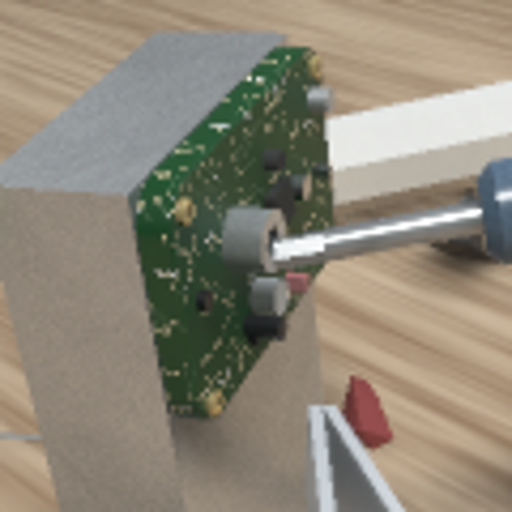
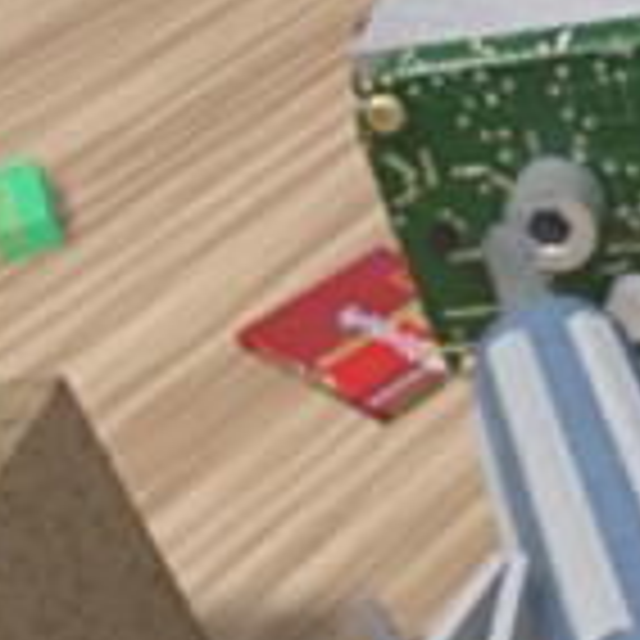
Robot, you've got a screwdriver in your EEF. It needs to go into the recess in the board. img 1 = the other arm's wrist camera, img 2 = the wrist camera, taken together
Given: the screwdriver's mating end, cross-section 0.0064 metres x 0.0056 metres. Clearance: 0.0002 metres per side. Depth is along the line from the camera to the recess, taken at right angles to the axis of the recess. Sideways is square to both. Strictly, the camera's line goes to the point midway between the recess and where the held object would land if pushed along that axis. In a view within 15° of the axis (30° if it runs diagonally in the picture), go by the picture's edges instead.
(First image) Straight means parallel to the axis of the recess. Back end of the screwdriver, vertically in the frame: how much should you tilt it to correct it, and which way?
15°, down
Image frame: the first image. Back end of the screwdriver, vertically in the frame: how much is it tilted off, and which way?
15°, up
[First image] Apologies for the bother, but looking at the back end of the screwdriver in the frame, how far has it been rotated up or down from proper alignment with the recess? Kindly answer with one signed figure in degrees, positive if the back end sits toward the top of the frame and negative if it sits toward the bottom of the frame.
+15°
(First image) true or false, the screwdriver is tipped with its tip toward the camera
true
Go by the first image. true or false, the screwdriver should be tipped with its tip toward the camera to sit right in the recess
false
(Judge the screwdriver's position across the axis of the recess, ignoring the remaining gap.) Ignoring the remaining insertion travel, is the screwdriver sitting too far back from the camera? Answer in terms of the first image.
No.
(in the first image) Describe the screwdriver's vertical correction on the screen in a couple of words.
Move it up
